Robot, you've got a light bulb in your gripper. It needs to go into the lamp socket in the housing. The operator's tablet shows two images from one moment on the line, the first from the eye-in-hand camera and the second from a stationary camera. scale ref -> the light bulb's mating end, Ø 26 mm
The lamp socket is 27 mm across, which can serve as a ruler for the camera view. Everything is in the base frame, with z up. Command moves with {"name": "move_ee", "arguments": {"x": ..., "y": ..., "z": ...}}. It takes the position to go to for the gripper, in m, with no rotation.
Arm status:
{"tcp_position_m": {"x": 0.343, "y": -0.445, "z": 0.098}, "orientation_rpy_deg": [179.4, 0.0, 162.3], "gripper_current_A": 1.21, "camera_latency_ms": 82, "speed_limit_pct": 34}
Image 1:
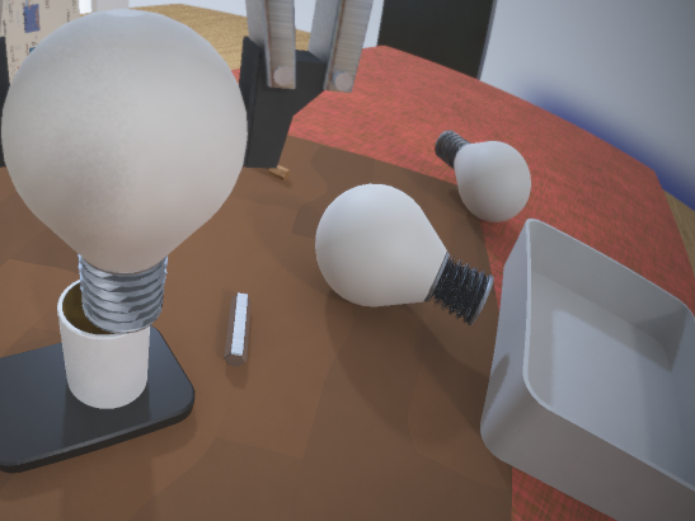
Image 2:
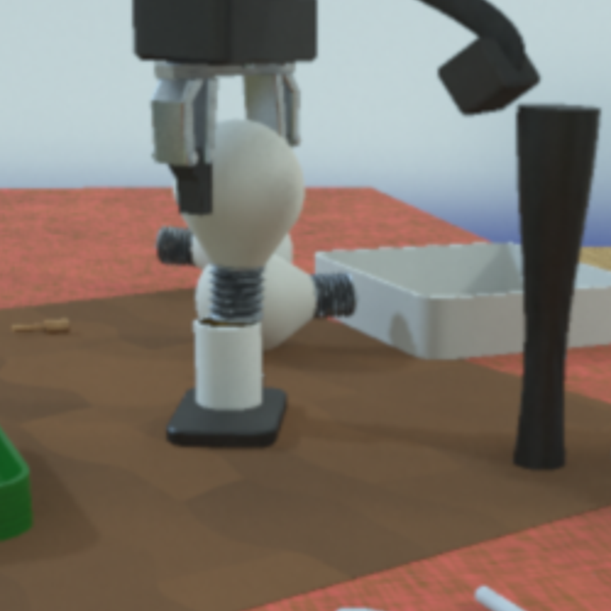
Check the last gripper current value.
1.21 A
